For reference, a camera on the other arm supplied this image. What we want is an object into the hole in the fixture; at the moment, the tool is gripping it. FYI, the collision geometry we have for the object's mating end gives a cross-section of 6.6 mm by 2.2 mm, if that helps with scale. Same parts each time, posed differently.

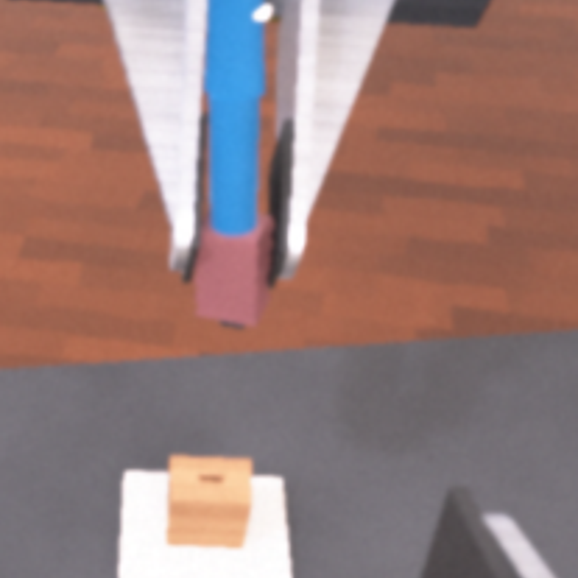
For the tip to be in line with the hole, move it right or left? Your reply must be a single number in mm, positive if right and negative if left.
0.2

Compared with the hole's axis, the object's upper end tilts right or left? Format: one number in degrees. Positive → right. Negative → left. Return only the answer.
-6
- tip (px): (232, 324)

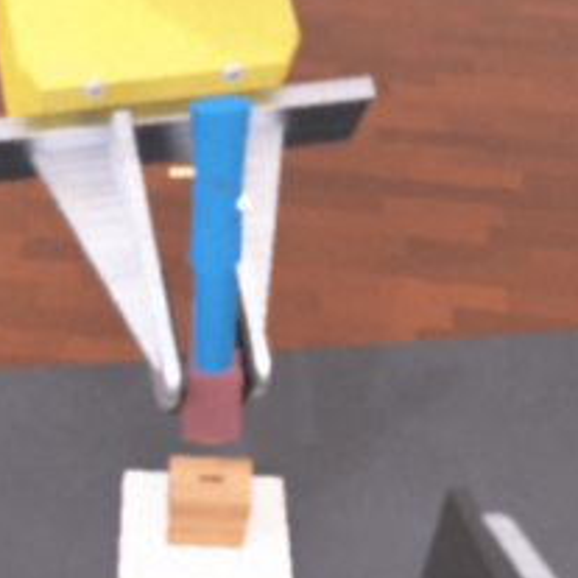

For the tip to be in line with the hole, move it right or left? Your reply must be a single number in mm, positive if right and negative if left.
1.6

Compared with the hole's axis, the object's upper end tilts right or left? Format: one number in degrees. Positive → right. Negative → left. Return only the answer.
-4
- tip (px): (210, 440)

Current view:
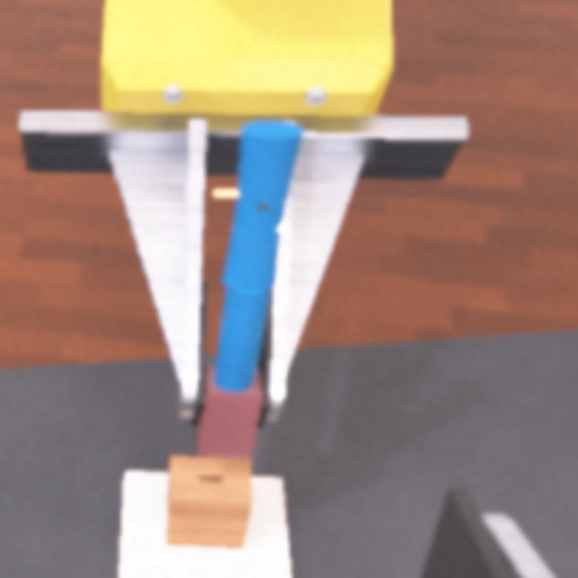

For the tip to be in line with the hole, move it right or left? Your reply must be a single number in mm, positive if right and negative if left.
-1.9

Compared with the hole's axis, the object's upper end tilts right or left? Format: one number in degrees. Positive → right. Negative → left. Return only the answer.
0
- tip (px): (222, 456)

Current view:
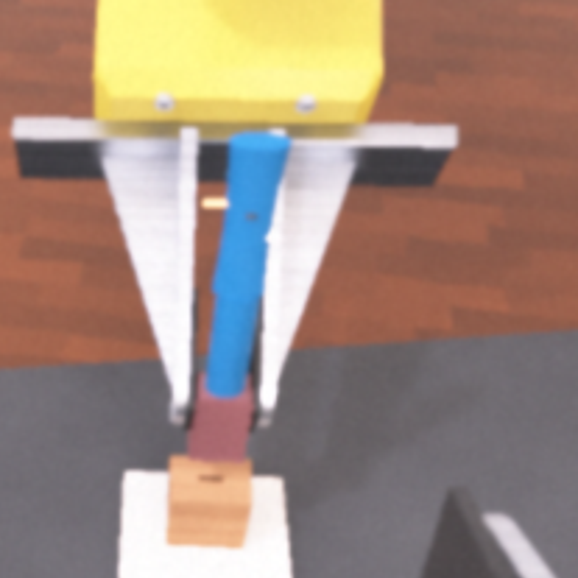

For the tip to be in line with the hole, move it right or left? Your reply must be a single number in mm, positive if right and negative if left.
0.0

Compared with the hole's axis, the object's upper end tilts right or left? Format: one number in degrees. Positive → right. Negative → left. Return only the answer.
0
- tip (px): (213, 460)

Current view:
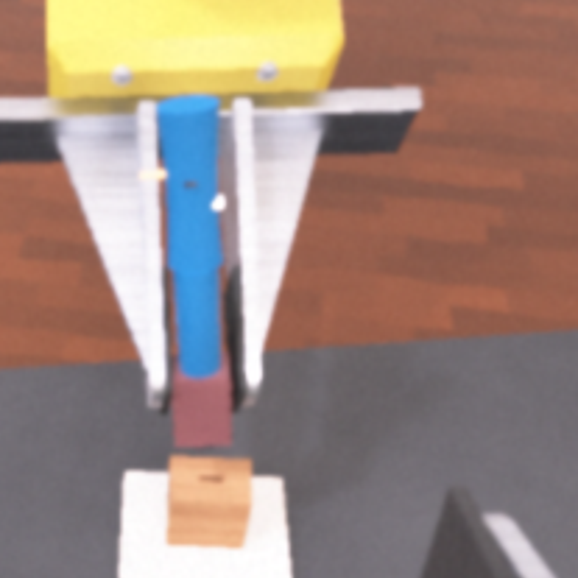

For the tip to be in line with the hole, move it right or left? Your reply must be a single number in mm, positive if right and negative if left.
2.9

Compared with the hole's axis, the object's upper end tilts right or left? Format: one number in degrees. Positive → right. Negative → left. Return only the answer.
-7
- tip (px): (204, 445)

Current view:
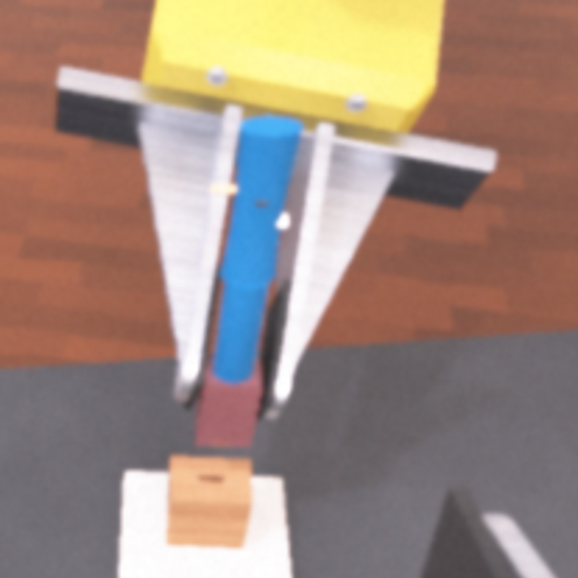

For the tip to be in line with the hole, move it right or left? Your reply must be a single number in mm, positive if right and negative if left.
-1.2
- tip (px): (221, 443)

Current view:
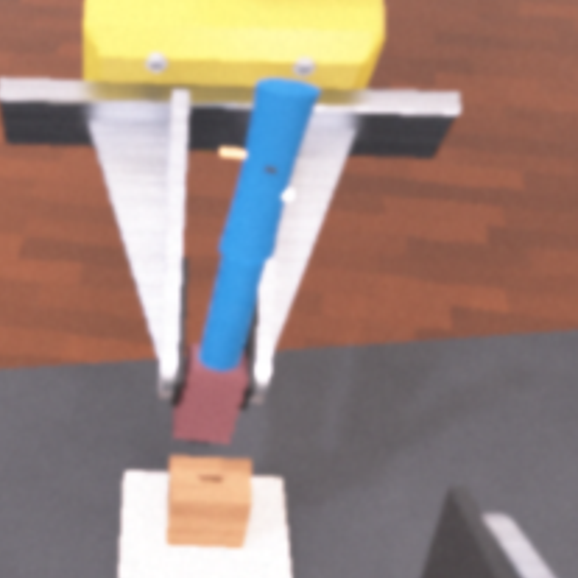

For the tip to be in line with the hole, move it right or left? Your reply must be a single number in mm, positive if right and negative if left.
4.6

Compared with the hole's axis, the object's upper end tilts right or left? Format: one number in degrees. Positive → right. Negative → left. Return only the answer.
5
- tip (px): (198, 441)

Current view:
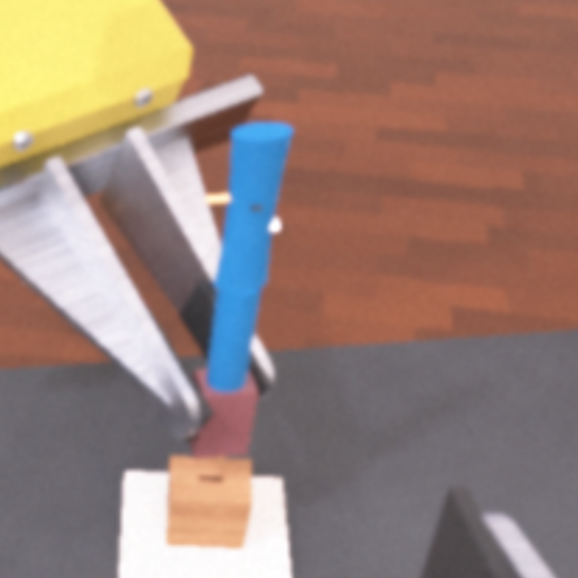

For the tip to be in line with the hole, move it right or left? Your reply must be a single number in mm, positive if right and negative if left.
-0.1

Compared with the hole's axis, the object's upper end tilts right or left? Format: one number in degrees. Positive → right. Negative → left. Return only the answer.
0
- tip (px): (215, 455)
